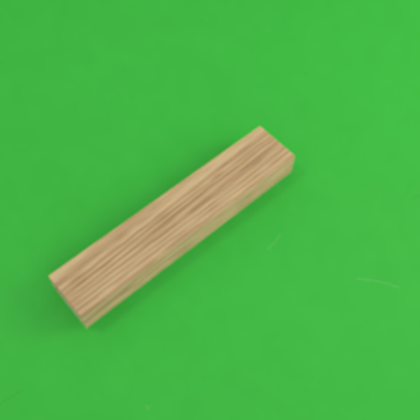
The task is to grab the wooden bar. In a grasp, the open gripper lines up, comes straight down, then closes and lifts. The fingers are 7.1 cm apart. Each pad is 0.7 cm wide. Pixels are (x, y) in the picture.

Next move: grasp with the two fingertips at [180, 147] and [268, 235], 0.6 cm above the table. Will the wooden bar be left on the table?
No.
